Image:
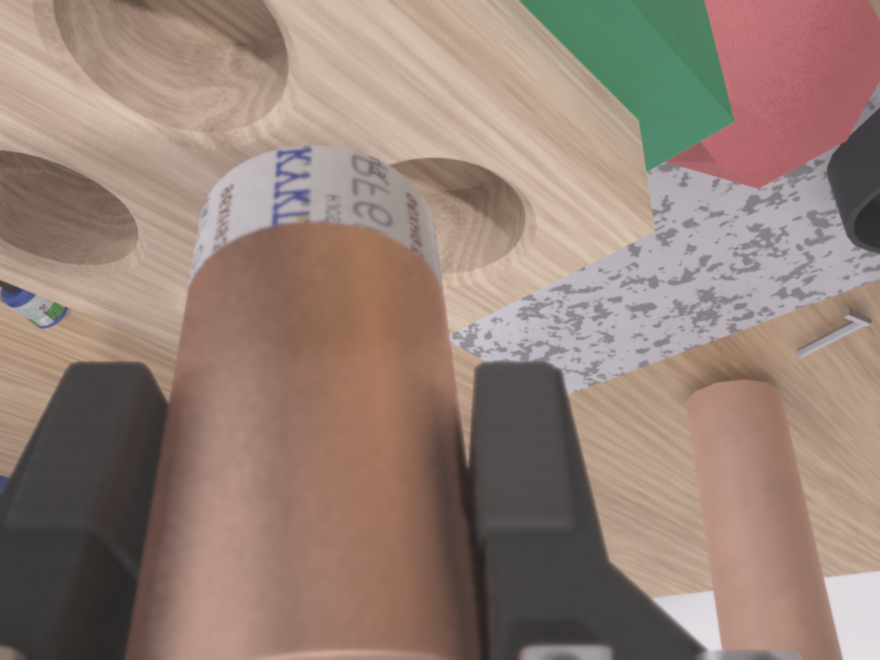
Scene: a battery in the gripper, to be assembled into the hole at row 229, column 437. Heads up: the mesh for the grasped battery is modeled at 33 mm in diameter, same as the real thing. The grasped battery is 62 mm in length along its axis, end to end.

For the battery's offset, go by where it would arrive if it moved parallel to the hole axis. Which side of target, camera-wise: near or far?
Near.
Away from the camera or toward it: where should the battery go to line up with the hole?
Away from it
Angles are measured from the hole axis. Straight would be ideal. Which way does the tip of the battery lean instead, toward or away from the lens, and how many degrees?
Away from the lens, 8°
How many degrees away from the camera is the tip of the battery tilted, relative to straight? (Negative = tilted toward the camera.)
8°
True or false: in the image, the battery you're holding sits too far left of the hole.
True
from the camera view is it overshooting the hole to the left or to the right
to the left
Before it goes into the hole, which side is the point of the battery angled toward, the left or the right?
It's angled toward the left.
